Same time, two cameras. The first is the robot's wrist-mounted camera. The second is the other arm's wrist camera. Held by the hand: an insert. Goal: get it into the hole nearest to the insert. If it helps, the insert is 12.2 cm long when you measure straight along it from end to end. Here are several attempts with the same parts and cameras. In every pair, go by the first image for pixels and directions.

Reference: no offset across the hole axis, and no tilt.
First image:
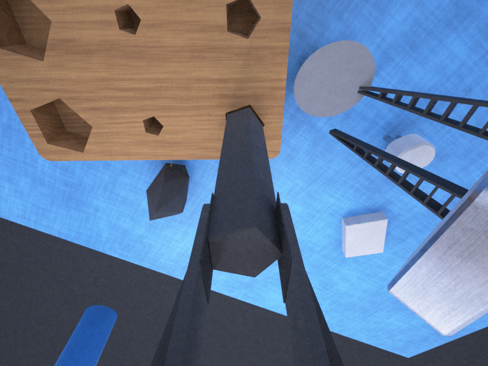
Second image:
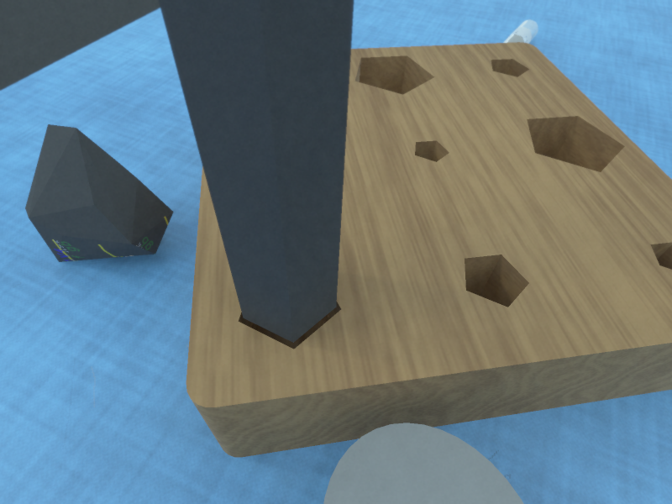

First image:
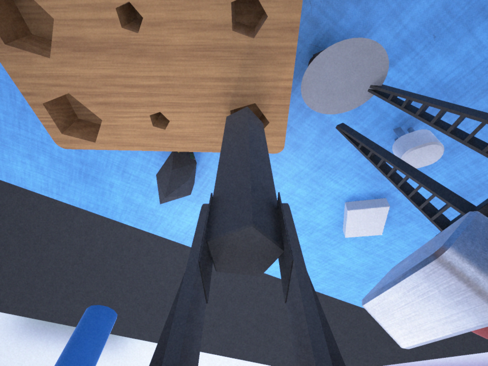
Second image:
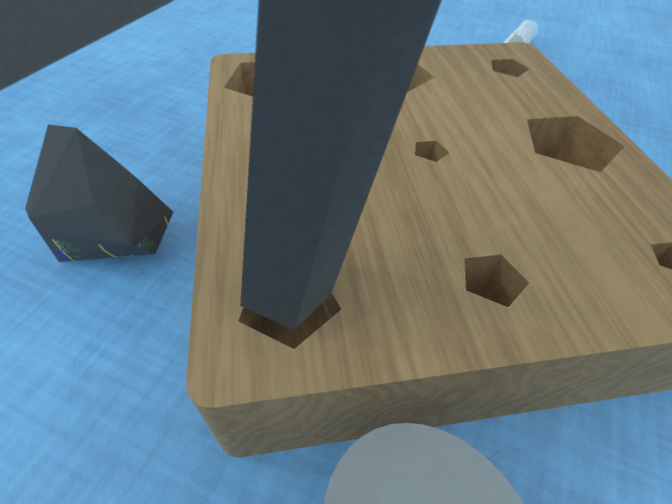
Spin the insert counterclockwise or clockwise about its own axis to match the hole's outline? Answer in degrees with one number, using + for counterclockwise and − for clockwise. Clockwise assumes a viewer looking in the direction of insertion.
-7

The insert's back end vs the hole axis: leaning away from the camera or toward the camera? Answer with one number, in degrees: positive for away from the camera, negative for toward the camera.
-10

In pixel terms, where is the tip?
(243, 125)

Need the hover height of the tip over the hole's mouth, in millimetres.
2.6 mm
